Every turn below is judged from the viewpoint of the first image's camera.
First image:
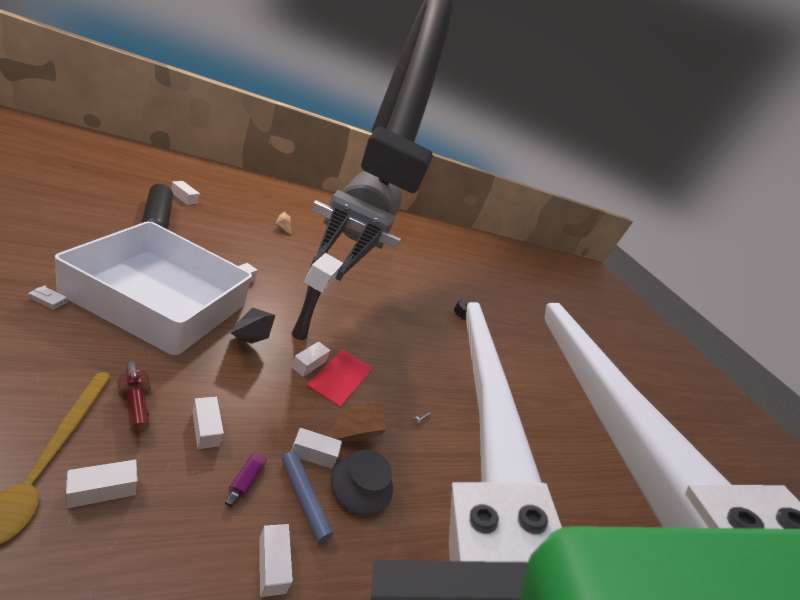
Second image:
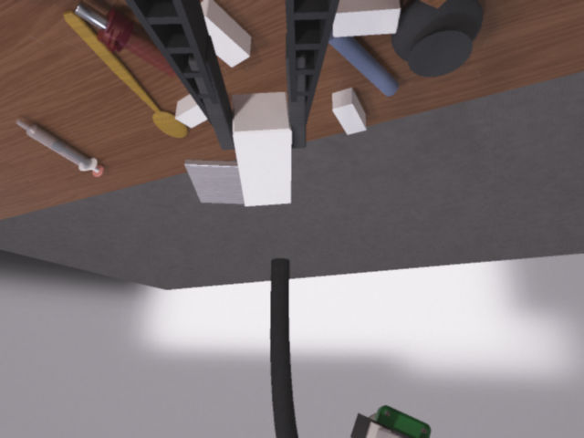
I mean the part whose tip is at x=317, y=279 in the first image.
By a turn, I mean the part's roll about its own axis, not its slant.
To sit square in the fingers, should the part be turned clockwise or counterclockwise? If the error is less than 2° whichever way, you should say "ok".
Counterclockwise
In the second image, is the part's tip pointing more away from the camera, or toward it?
Away
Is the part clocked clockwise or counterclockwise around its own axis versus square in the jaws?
Clockwise
